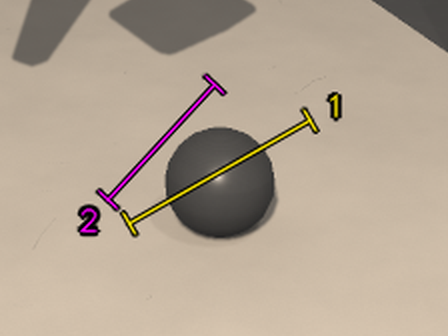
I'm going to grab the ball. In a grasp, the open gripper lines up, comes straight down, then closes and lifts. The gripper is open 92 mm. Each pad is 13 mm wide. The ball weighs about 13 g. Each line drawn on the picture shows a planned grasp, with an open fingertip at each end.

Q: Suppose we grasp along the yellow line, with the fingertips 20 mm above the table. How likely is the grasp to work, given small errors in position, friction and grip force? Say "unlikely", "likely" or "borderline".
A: likely
